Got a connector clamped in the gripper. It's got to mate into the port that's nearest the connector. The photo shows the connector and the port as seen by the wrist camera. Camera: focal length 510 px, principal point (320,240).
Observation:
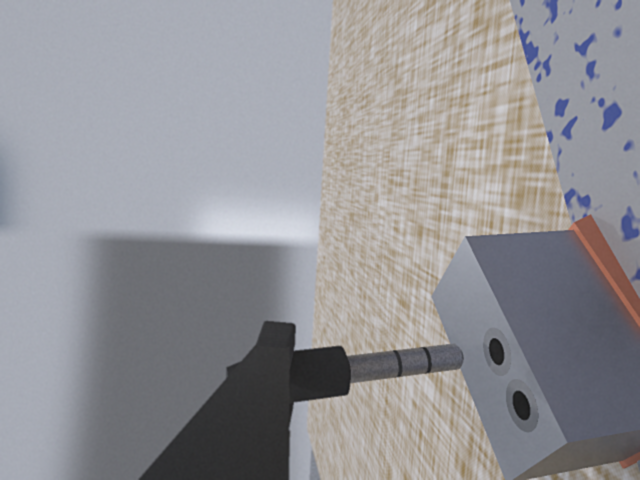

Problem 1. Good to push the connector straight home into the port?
Yes. It's lined up and straight, so push it straight in.

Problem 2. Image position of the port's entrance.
(496,351)

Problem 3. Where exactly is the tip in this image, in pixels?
(459,355)

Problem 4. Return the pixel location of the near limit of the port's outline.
(504,350)

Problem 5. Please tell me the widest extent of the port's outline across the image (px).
28 px

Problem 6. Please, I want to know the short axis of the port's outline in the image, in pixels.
15 px

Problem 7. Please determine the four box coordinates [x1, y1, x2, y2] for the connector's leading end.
[454, 346, 463, 365]

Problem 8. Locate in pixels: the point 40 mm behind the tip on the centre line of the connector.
(300,375)

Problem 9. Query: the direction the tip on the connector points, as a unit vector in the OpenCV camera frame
[0.97, -0.05, 0.25]

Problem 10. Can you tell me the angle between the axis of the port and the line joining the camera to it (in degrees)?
58°

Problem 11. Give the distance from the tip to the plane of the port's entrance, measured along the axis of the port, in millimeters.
10.5 mm

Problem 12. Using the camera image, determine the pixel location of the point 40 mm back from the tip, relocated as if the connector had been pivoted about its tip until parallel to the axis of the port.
(300,375)

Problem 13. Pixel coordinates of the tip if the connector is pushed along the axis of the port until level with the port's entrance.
(496,351)
